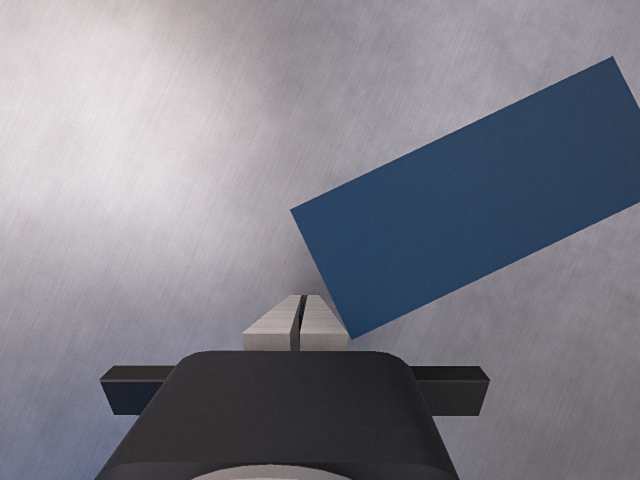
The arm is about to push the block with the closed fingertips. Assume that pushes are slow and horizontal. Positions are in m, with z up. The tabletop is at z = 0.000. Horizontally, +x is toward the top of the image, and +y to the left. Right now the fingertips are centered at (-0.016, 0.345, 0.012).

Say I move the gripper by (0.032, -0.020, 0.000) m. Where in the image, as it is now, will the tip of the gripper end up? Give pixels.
(343, 244)

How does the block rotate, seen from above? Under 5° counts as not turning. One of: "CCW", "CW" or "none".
CW

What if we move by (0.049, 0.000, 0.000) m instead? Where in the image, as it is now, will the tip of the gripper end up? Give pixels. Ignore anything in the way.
(305, 212)
